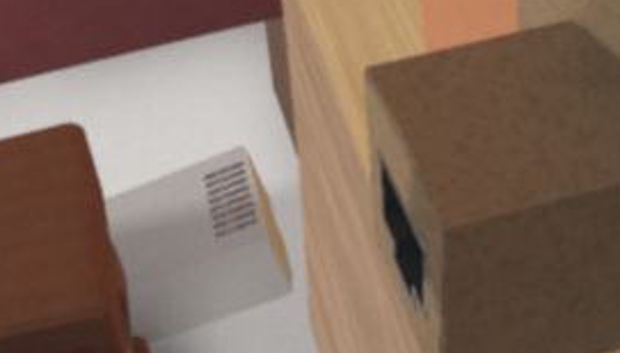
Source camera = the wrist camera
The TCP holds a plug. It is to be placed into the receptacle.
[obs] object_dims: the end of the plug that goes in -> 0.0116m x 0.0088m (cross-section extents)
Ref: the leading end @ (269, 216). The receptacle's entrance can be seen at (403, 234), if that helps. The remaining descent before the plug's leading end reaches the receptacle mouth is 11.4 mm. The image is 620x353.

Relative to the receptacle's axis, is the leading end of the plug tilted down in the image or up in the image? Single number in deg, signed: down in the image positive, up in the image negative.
-7
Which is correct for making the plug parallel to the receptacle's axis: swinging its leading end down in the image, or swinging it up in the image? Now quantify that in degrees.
Down, 7 deg
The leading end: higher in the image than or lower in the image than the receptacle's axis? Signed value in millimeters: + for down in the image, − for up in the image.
-4
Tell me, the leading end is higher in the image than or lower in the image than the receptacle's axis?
Higher
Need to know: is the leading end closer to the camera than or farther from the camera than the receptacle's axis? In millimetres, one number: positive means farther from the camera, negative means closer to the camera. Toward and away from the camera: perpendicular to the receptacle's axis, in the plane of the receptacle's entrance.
-4
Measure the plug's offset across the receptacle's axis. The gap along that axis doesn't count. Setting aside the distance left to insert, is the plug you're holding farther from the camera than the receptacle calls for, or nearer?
Nearer
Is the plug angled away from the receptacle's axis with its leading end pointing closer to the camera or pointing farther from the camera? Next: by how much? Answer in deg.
Closer, 10 deg
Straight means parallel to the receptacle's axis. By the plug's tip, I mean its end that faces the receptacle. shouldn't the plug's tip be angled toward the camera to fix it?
no
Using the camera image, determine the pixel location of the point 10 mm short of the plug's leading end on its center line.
(156, 258)
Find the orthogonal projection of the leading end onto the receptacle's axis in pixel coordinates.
(275, 264)
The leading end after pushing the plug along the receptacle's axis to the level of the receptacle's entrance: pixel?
(402, 184)
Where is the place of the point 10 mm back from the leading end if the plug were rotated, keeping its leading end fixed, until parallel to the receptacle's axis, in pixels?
(149, 243)
